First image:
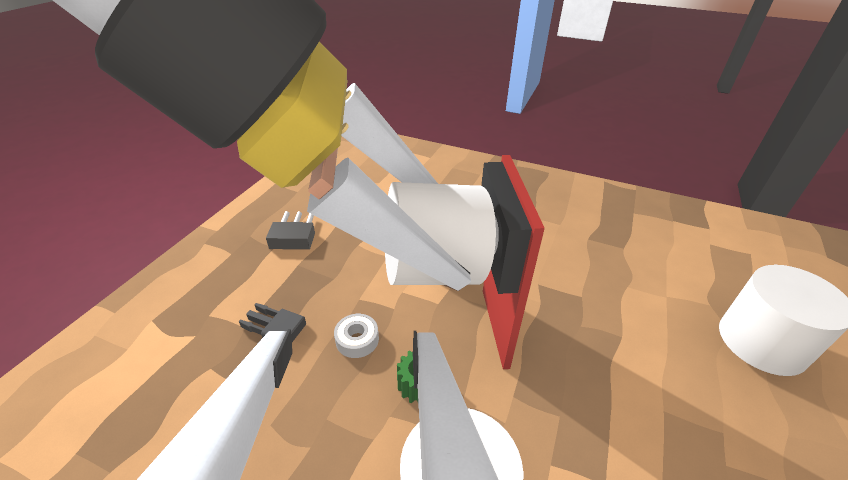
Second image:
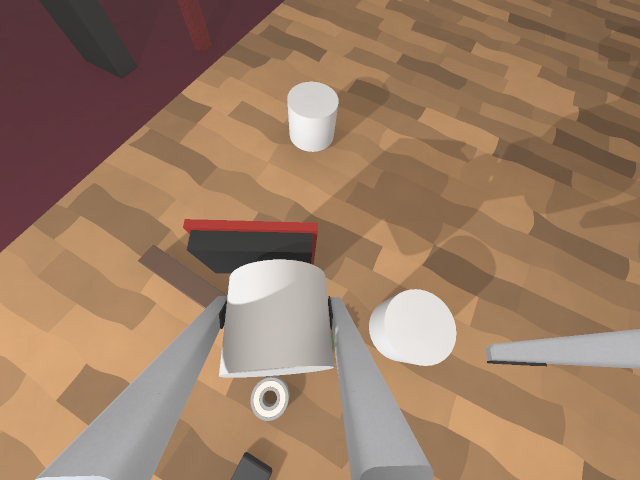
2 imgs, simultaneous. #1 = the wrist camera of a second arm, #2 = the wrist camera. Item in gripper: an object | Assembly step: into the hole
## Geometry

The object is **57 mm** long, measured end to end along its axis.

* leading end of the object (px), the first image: x=489, y=235
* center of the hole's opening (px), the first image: x=496, y=237
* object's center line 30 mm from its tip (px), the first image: x=439, y=234
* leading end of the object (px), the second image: x=279, y=268
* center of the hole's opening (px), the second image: x=279, y=263
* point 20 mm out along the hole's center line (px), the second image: x=277, y=295
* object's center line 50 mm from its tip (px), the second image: x=278, y=357
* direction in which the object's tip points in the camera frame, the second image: [-0.08, -0.87, 0.49]
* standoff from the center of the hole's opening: 4 mm
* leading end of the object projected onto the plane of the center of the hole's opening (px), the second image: x=279, y=262
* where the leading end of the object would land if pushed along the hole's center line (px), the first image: x=496, y=235

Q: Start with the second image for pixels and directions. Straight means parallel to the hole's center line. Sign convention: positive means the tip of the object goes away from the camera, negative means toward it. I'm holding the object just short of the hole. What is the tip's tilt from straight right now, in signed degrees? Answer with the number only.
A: 9

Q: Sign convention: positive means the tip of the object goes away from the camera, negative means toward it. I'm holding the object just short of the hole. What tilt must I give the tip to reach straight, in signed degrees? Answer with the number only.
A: -9

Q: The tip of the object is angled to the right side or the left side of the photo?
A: It is angled to the left side.
